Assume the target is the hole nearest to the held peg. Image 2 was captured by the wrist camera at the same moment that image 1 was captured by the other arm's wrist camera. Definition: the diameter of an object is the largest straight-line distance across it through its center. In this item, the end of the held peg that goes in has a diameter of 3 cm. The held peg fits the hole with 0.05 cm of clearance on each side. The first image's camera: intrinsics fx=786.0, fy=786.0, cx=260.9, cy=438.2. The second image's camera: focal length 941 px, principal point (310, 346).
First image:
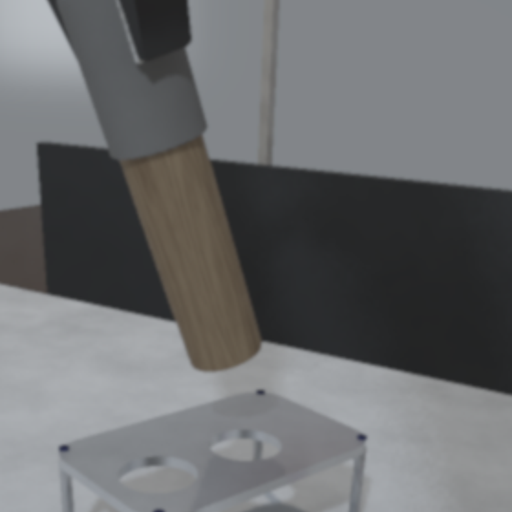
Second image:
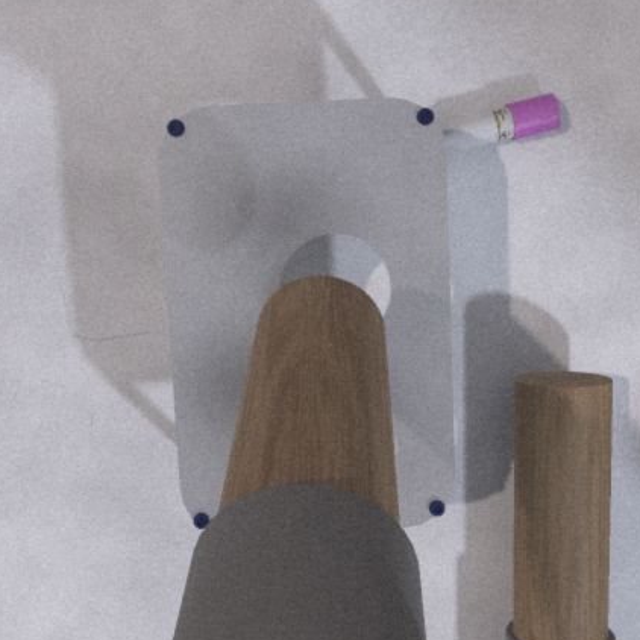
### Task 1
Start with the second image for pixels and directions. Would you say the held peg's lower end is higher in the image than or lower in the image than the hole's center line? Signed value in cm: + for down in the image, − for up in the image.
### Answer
0.74

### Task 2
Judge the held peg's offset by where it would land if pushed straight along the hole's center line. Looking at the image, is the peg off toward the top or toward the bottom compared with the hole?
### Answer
It's off toward the bottom of the image.

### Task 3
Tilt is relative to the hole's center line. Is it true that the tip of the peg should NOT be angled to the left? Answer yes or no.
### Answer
no

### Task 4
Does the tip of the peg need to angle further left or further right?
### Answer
Further left

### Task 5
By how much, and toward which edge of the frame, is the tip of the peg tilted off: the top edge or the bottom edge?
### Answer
18.9° toward the top edge

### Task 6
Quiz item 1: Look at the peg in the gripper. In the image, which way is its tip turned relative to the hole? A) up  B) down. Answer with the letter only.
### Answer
A

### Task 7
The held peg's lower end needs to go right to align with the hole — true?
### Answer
Yes

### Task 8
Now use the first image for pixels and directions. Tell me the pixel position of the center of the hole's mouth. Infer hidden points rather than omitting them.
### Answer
(245, 444)

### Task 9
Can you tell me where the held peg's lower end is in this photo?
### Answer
(225, 352)

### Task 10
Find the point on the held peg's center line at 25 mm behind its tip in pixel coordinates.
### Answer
(208, 296)

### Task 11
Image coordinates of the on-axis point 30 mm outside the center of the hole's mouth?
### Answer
(247, 378)

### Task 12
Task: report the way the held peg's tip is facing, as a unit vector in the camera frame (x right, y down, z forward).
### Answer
[0.25, 0.80, 0.54]

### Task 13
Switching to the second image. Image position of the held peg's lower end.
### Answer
(320, 335)

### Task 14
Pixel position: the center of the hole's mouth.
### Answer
(335, 290)

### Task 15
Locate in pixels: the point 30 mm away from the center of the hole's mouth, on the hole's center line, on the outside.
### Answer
(342, 299)

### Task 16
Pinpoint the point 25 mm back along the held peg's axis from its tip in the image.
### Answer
(317, 387)

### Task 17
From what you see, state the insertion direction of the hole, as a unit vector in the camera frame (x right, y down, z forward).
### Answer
[-0.02, -0.13, 0.99]

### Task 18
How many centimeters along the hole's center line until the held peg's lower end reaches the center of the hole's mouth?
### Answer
4.09 cm

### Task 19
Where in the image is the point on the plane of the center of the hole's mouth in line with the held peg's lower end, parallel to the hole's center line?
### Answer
(315, 317)

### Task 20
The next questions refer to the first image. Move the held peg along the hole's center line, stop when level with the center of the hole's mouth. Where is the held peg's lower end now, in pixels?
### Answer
(223, 444)

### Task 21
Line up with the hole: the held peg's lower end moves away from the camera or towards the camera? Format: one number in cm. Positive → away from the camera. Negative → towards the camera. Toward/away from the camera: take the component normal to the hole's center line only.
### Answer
0.02
